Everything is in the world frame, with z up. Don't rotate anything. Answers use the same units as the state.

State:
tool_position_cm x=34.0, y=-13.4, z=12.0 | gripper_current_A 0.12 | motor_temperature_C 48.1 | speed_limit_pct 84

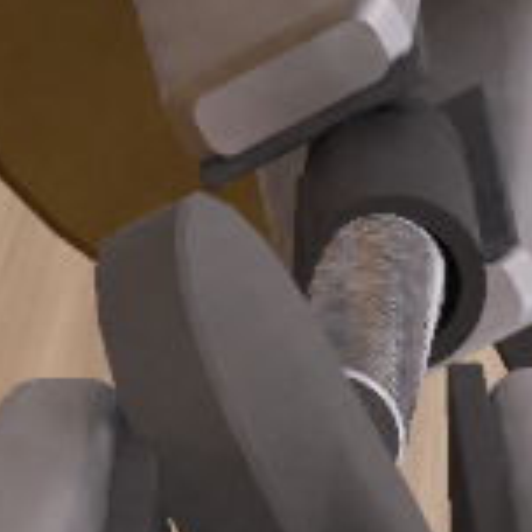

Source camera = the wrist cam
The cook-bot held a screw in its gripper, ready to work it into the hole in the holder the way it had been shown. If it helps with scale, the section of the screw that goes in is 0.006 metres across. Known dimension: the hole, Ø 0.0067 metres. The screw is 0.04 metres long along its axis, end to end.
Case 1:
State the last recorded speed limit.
84%
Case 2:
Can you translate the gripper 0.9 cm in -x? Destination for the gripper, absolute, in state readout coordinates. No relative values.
x=33.1, y=-13.4, z=12.0
